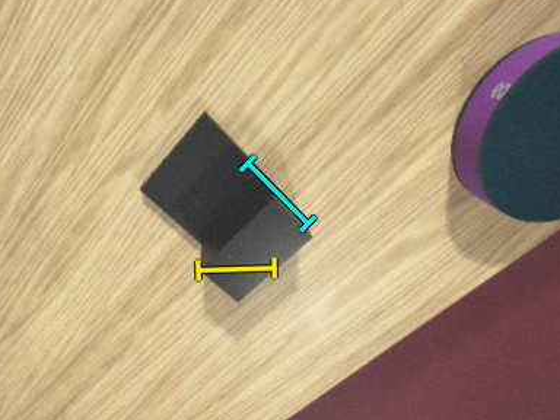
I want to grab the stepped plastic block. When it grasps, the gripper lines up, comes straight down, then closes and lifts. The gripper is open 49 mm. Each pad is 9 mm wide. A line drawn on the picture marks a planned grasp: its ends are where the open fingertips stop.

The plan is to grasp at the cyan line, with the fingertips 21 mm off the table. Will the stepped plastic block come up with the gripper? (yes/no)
yes
